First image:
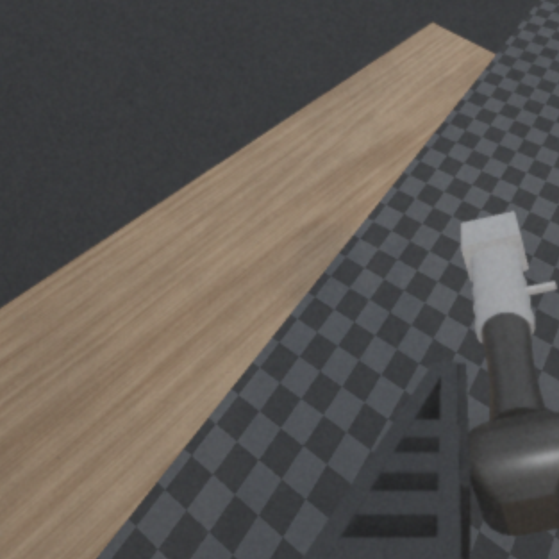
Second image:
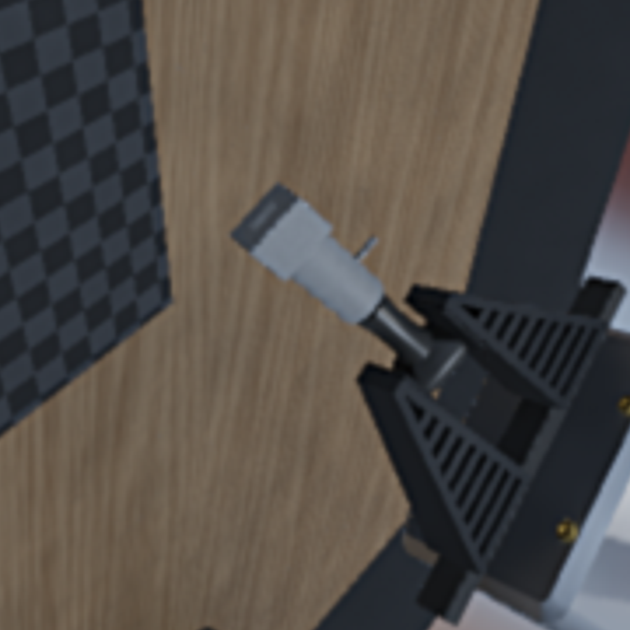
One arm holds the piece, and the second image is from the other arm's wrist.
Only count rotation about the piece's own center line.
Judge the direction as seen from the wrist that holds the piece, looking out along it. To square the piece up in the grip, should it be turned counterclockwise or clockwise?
Clockwise
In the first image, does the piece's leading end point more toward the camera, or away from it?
Away
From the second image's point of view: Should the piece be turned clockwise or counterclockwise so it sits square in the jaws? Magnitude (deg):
14° counterclockwise
